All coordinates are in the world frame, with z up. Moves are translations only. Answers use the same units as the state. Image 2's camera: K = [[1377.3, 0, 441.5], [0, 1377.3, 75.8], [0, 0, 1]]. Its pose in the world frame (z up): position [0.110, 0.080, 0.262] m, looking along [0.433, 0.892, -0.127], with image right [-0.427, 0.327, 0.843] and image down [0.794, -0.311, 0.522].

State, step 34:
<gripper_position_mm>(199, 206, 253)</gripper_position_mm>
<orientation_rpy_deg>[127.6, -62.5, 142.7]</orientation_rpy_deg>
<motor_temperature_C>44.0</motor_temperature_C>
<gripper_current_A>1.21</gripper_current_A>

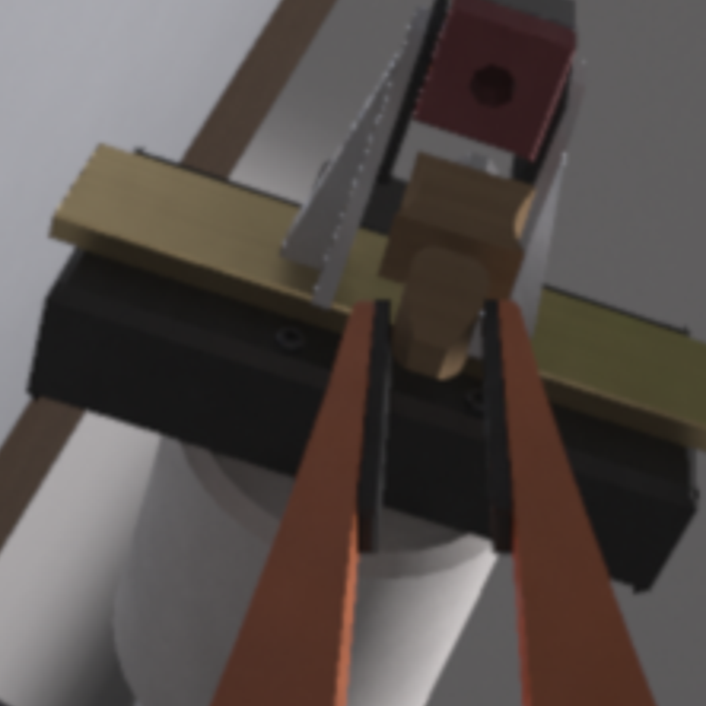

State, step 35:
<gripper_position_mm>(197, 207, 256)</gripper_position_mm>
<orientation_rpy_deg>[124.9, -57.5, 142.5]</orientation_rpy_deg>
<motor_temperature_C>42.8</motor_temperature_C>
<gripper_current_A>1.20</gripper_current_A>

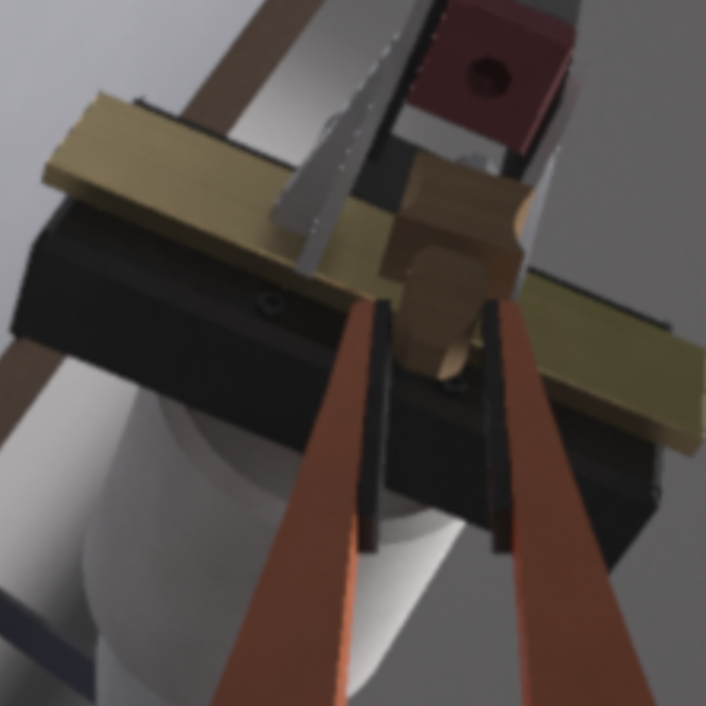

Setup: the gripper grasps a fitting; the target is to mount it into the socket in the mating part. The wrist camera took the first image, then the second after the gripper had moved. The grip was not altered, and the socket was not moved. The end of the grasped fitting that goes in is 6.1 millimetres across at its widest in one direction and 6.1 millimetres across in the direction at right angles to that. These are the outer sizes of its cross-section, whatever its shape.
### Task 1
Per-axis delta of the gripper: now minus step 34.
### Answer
(-2, 1, 3)
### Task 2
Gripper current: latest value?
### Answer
1.20 A
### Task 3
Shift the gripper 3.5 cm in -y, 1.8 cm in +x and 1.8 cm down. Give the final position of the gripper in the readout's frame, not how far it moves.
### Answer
(215, 172, 238)
